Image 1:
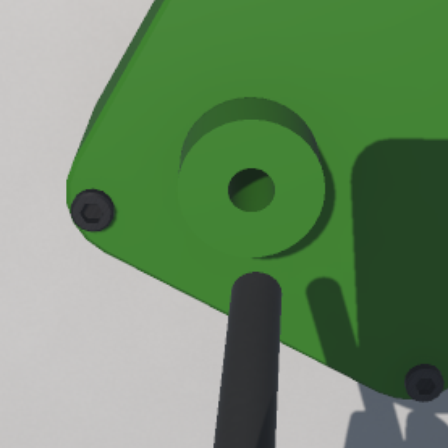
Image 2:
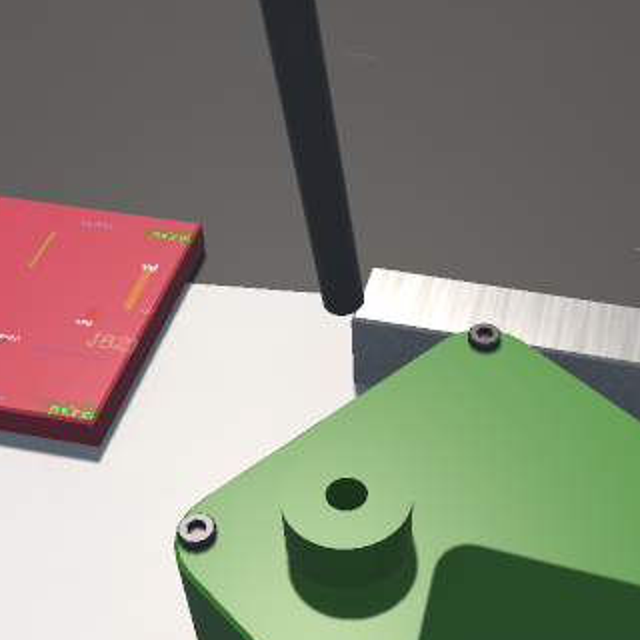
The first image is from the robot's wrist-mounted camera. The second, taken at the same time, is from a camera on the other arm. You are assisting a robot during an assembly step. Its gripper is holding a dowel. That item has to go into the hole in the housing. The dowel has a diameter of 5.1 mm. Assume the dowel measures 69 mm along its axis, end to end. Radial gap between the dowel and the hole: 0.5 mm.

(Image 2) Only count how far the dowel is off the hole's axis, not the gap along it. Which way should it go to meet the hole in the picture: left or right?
Left

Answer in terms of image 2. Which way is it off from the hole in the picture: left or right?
Right

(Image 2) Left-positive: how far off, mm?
-0.8 mm

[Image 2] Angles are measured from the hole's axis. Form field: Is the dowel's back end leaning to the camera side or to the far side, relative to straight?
The back end leans 5.1° to the camera side.

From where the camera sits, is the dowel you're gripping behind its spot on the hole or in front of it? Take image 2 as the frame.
Behind

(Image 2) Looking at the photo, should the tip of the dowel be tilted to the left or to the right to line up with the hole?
To the left.

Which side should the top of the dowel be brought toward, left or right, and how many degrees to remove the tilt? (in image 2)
Right, 5.7°
